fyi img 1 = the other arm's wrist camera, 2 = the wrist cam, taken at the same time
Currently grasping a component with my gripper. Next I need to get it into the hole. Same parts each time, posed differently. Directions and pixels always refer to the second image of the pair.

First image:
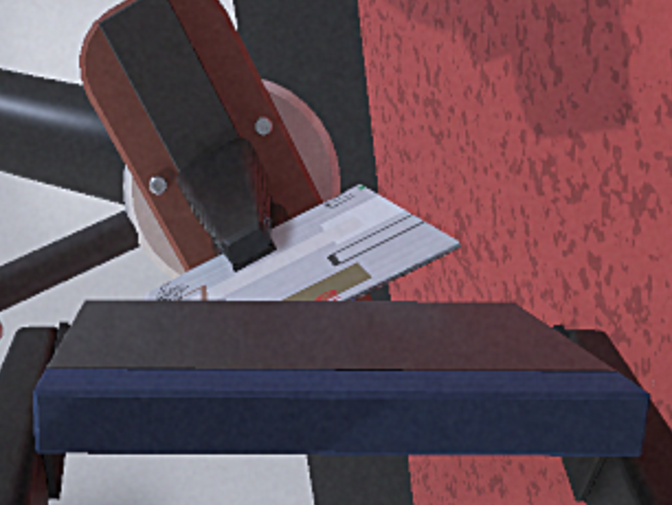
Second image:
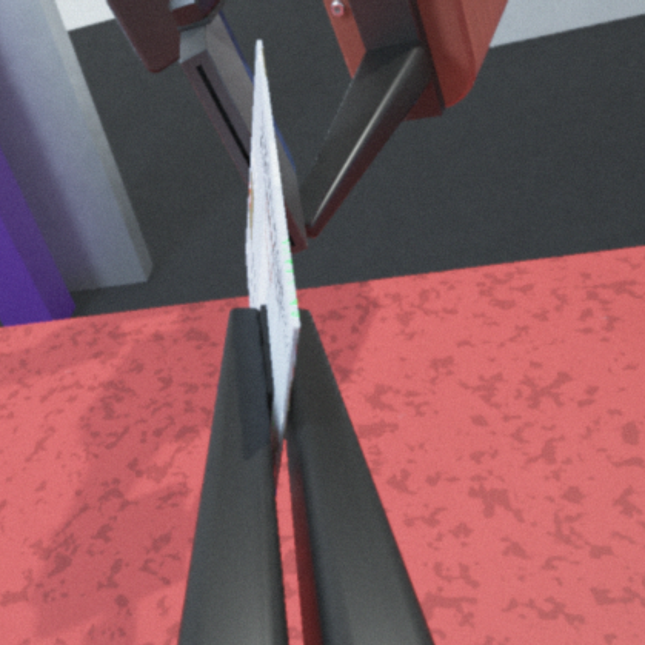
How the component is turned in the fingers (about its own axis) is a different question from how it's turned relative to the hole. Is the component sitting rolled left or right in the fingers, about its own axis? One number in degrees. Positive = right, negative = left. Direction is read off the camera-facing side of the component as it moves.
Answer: -2
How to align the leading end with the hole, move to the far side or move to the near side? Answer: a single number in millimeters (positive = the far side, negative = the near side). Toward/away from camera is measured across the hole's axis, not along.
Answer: 3
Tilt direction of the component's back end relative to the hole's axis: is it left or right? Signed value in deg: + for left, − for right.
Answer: 0
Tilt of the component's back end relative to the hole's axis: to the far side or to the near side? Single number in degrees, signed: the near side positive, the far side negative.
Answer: 0
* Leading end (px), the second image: (252, 157)
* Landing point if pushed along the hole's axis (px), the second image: (252, 155)
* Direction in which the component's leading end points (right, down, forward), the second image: [0.00, -0.74, 0.68]

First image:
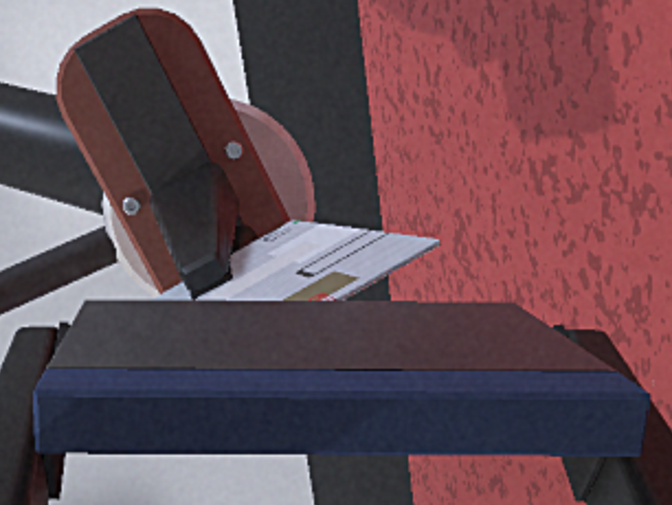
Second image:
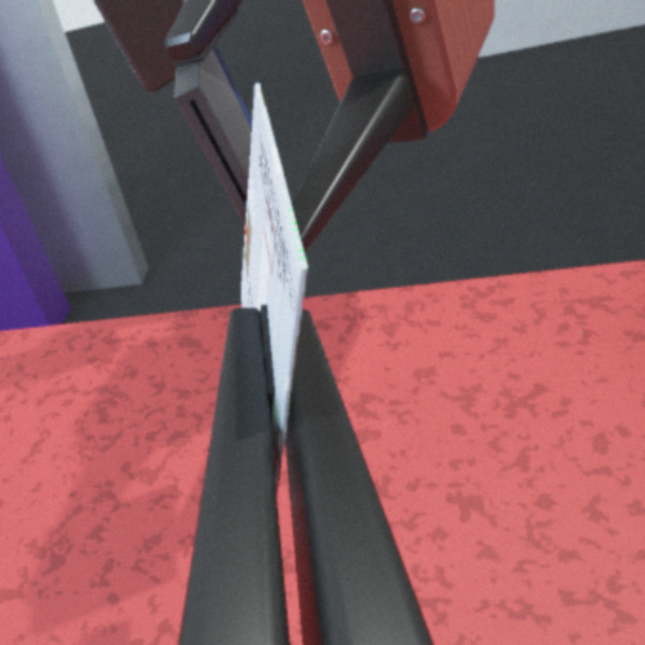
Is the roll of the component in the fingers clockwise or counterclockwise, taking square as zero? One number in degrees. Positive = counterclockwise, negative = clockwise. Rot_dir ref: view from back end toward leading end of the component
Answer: 0
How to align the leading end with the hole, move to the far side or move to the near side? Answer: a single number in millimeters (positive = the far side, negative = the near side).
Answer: 2
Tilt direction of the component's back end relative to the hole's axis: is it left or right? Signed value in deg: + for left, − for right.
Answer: -1
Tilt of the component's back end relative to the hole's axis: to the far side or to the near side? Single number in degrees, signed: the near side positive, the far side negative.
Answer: 11
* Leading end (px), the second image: (249, 198)
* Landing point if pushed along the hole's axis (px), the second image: (248, 182)
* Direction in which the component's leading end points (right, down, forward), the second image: [0.00, -0.60, 0.80]

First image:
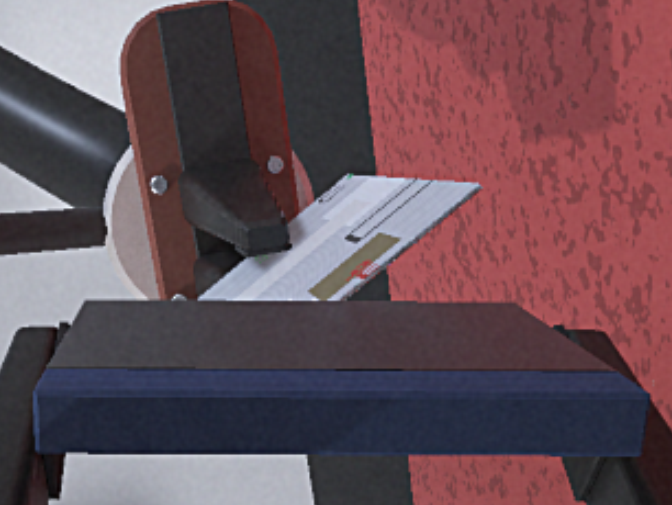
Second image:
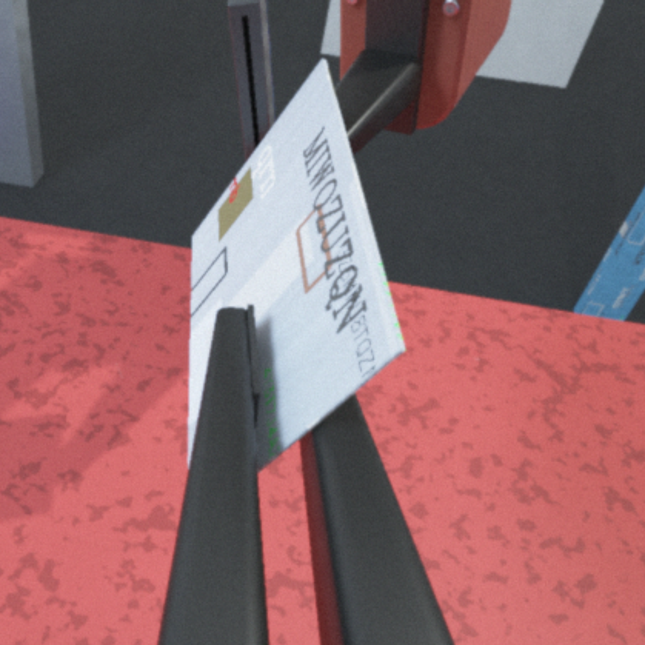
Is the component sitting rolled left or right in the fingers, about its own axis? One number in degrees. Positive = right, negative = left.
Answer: 30
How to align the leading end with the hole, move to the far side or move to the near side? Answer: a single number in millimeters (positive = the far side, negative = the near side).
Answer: -5
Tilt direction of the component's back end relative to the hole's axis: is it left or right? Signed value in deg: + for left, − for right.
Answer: -3
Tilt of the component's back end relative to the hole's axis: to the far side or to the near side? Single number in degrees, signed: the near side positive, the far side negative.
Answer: 4
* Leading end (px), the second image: (252, 157)
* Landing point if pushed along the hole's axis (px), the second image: (252, 150)
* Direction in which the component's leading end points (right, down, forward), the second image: [0.00, -0.74, 0.68]

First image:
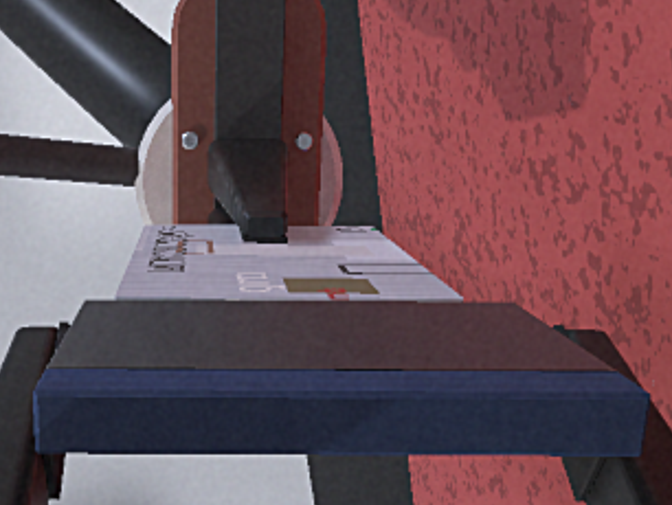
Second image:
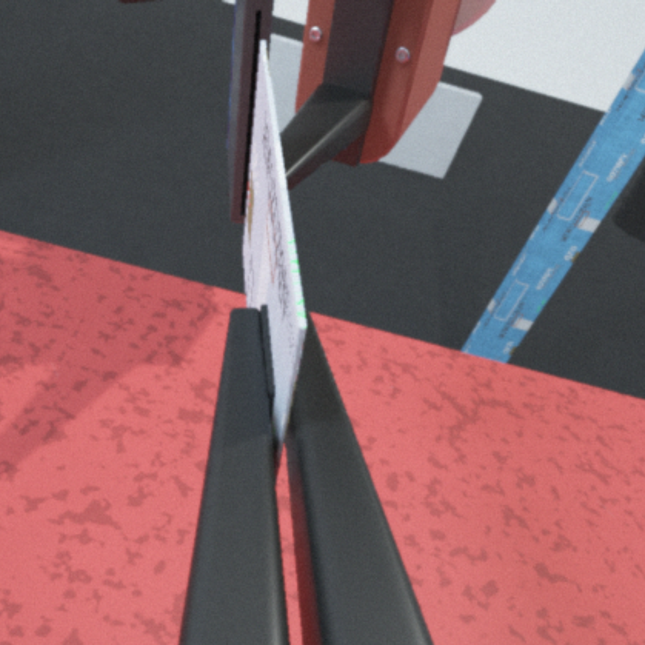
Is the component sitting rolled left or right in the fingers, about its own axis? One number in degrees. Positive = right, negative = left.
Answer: 0
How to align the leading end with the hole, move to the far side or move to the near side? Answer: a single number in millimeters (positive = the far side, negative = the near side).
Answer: 0
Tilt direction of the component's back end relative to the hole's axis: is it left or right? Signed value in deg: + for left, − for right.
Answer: 0
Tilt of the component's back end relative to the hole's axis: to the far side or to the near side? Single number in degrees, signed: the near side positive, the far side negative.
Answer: 0
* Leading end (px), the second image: (252, 157)
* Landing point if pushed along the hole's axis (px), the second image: (249, 124)
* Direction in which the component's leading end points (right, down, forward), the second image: [0.00, -0.74, 0.68]

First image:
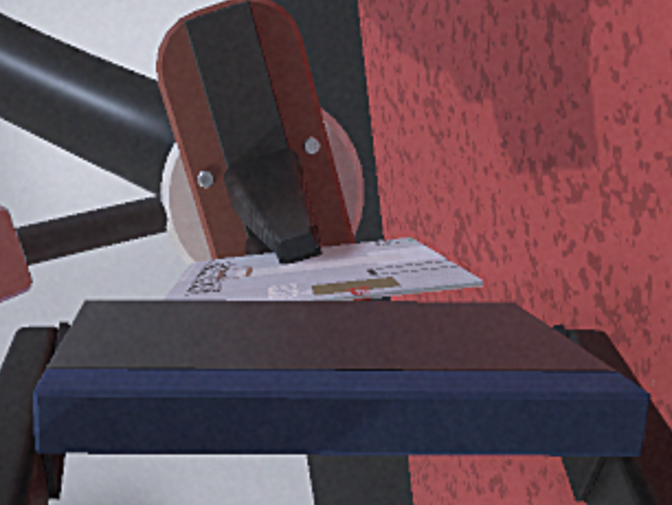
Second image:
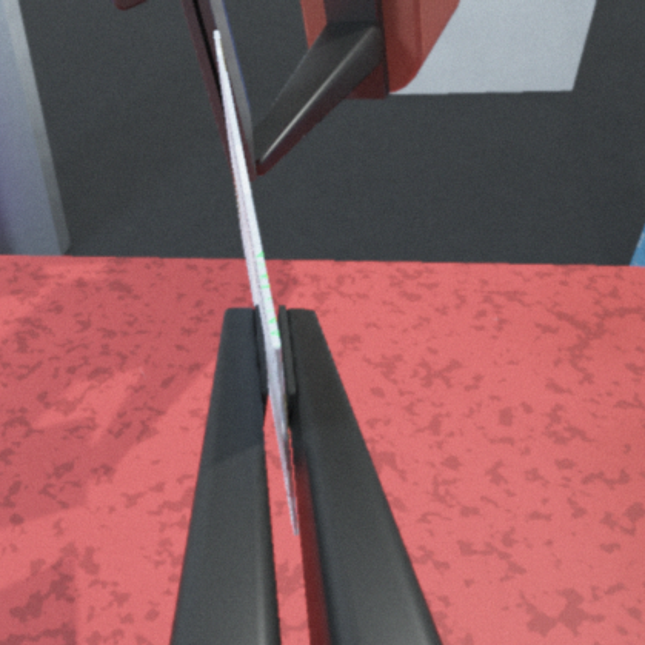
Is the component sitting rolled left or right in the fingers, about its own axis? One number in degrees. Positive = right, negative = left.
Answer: -10
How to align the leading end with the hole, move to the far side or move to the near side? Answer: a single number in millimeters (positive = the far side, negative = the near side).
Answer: -4
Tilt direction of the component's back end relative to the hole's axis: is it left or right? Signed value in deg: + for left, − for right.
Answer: -4
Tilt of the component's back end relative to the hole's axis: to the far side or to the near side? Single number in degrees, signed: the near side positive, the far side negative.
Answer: -3
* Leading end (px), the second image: (231, 146)
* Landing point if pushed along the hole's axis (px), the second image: (229, 99)
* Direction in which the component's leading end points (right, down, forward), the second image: [-0.07, -0.77, 0.63]

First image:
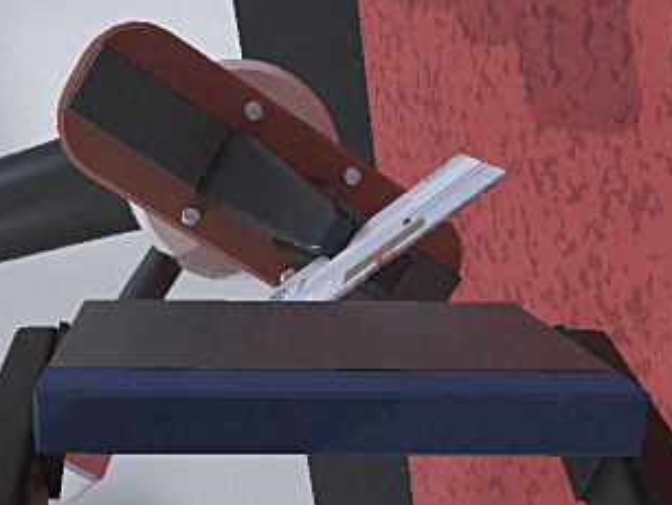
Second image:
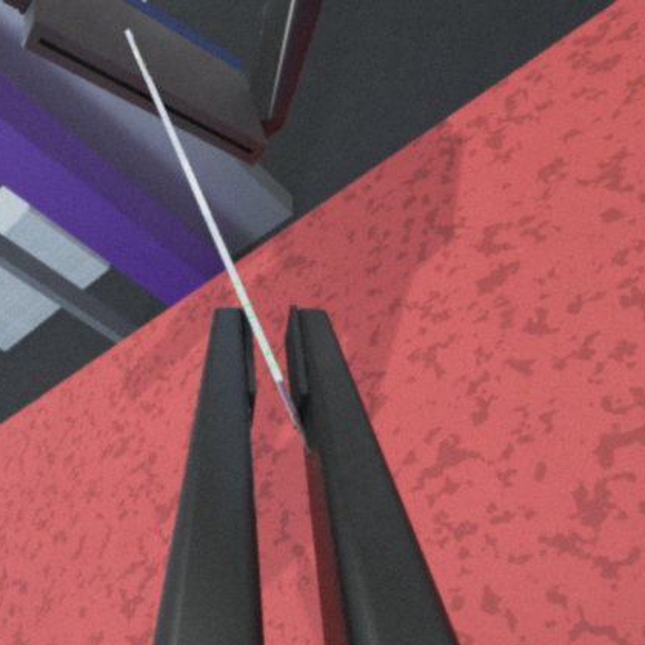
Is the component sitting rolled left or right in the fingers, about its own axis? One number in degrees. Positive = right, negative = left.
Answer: -19
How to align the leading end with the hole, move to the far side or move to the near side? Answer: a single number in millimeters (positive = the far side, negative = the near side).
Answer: -7
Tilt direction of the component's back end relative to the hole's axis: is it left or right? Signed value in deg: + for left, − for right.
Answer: -9
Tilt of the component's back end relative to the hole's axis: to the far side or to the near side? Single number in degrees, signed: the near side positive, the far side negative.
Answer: -5
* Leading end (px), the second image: (171, 135)
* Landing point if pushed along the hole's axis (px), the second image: (170, 126)
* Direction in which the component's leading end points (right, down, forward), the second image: [-0.28, -0.78, 0.55]
